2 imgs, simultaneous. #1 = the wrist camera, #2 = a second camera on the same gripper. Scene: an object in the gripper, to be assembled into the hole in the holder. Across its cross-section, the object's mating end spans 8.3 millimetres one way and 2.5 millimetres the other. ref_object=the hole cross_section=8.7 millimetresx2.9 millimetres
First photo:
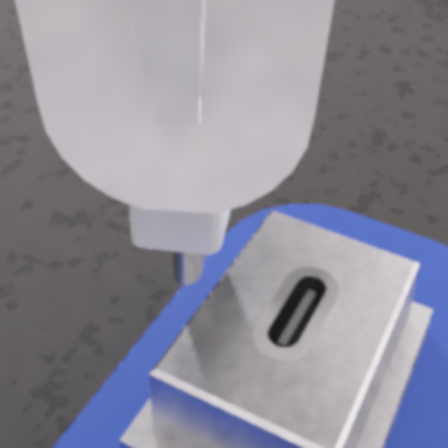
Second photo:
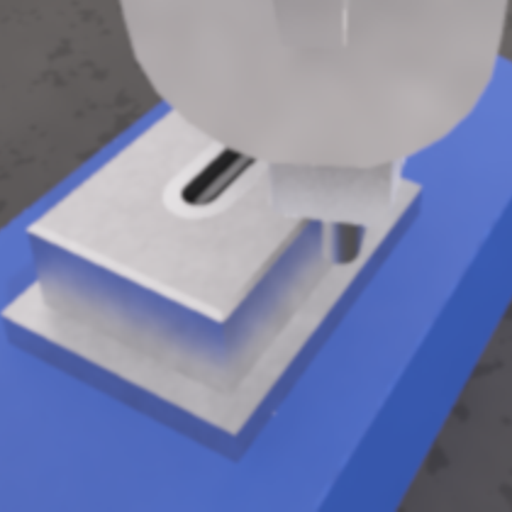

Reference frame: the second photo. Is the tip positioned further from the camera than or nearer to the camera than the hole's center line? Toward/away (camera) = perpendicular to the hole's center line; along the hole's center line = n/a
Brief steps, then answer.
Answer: The second photo: tip at [350, 222], hole at [226, 168]
The first photo: tip at [194, 253], hole at [298, 310]
Let g be the gap along the axis, d the offset away from the second photo's camera, and s the offset to the right in the second photo
s ≈ 8.8 mm
In the second photo it looks -4.8 mm out along the axis: 0.74 g + 0.67 d - 0.05 s = -4.8
In the first photo it looks 4.3 mm out along the axis: 0.65 g - 0.73 d - 0.2 s = 4.3
Solving: g = 0.9 mm, d = -7.5 mm
=> Nearer
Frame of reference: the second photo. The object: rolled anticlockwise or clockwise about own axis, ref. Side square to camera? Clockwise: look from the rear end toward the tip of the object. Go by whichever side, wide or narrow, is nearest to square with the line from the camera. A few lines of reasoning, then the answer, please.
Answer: Across its tip, its midline runs from [333, 220] to [368, 224]
Square to the camera, that would run from [332, 222] to [368, 221]
So it's rolled about 11° clockwise
=> Clockwise
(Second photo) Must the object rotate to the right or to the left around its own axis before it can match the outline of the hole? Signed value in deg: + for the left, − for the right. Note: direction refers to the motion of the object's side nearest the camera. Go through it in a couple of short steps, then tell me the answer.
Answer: Across its tip, its midline runs from [333, 220] to [368, 224]
Matched to the hole, that would run from [335, 215] to [365, 228]
So it's rolled about 20° to the right
=> 20
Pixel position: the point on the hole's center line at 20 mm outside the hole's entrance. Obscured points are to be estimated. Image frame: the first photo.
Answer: [313, 128]
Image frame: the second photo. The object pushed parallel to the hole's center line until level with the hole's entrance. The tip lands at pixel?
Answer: [350, 230]
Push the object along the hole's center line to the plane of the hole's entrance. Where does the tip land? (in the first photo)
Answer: [194, 259]
